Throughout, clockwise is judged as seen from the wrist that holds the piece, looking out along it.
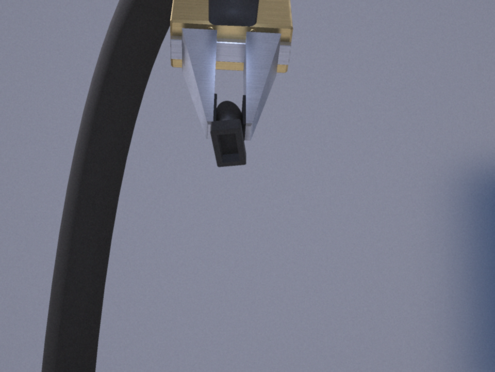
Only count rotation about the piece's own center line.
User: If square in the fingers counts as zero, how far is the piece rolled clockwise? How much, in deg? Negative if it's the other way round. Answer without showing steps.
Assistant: 11

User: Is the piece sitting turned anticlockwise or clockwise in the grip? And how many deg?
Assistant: 11° clockwise
